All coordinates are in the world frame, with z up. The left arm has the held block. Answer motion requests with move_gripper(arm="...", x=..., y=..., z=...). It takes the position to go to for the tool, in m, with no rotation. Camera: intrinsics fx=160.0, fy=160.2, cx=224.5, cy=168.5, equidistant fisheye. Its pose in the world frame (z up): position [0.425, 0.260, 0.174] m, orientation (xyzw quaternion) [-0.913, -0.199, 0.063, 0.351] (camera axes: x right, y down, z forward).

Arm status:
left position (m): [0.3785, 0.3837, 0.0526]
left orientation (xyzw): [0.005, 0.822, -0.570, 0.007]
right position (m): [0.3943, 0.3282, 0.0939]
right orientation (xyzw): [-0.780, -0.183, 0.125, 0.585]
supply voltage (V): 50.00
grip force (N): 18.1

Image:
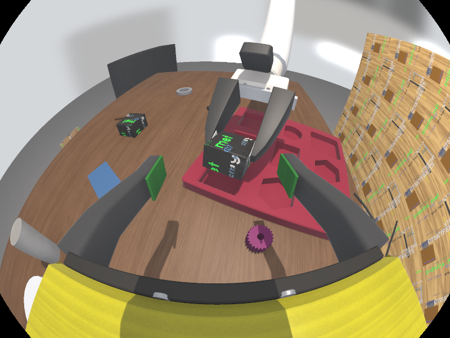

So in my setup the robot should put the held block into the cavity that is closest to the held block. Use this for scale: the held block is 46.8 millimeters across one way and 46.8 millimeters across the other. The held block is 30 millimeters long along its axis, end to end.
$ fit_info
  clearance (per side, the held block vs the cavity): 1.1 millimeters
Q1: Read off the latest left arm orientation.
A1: [0.005, 0.822, -0.570, 0.007]
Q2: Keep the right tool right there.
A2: move_gripper(arm="right", x=0.3943, y=0.3282, z=0.0939)
